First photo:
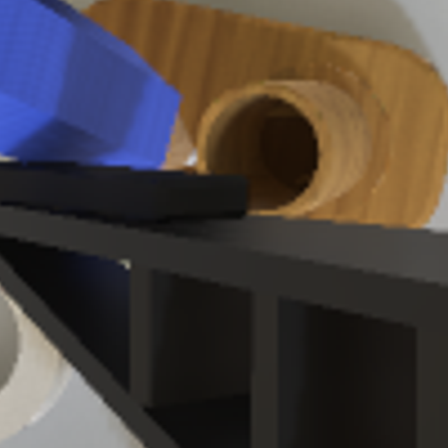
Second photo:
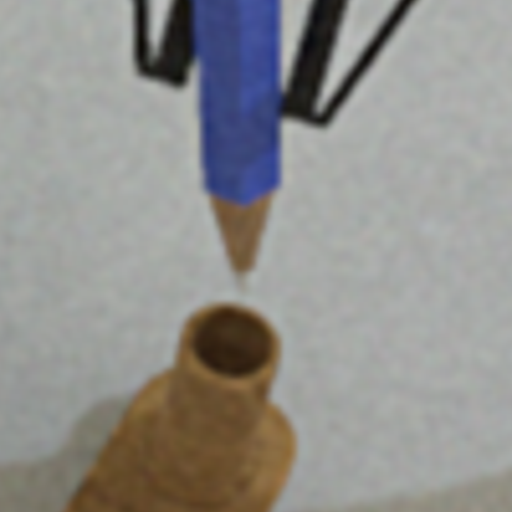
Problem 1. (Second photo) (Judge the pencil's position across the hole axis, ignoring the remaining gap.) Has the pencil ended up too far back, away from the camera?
No

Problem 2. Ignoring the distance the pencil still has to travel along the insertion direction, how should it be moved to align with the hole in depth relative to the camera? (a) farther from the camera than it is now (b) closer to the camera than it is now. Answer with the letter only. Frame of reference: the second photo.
a

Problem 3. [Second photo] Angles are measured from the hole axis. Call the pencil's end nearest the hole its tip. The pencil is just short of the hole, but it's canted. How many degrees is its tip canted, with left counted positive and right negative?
-10.1°

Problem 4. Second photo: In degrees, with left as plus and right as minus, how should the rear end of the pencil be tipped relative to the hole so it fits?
-10.1°
